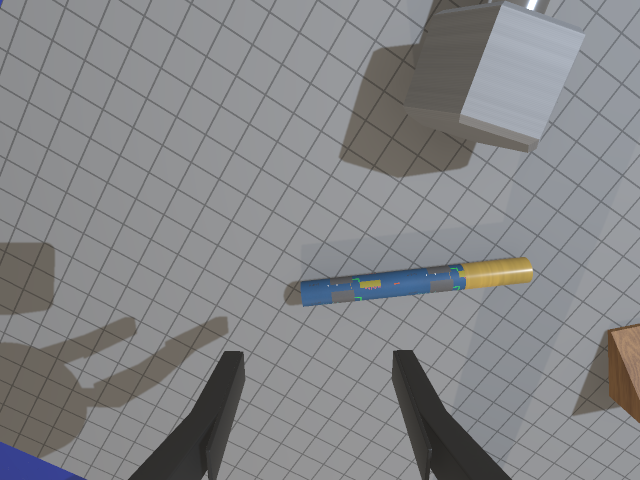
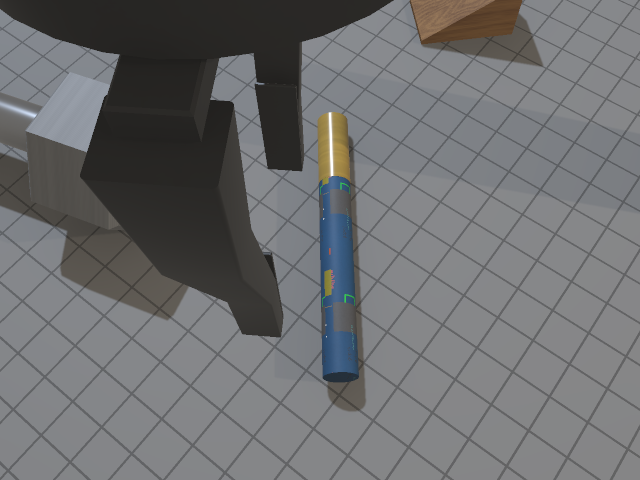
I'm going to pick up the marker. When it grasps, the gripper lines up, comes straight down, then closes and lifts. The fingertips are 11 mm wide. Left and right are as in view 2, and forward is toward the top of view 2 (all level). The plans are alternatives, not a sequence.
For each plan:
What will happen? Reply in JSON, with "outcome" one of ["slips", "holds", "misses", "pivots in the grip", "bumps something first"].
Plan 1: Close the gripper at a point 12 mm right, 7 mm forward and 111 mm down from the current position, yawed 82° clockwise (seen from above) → {"outcome": "holds"}
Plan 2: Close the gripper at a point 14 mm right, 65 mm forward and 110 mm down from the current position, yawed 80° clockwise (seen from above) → {"outcome": "holds"}
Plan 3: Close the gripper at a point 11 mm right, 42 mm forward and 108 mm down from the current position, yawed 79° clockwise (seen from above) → {"outcome": "holds"}
